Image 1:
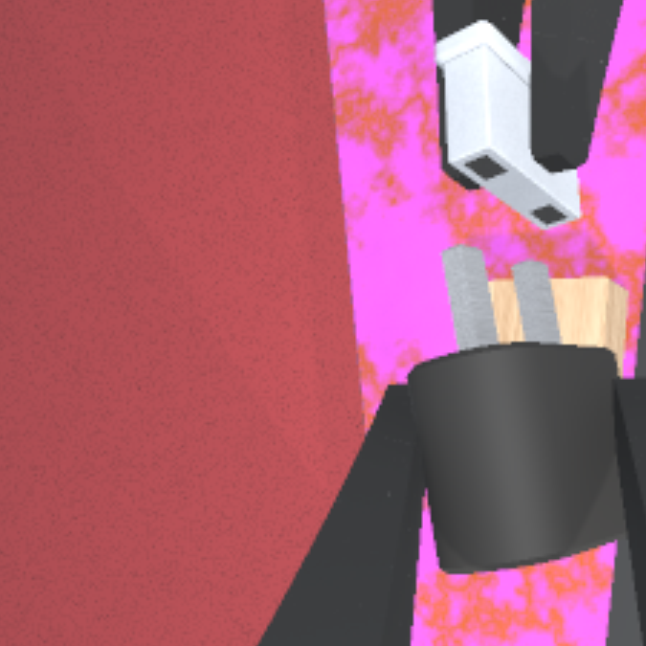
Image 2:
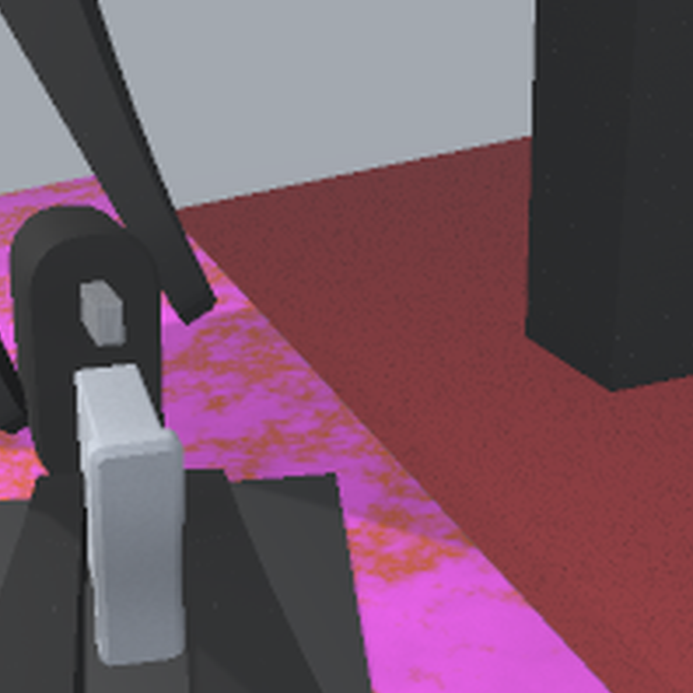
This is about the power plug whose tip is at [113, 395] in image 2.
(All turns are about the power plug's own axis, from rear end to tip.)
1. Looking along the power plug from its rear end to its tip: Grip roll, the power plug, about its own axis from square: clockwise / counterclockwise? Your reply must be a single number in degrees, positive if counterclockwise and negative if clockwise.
31.0
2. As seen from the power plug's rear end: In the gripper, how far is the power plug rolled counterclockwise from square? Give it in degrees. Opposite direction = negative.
31.0
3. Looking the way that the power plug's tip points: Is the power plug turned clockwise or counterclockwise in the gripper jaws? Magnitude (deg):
Counterclockwise, 31.0 degrees
